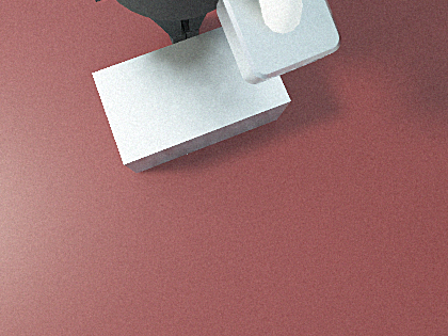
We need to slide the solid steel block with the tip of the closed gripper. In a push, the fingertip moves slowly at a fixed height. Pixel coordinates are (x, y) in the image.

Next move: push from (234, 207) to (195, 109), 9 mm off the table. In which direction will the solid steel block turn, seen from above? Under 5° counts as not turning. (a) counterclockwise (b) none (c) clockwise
b
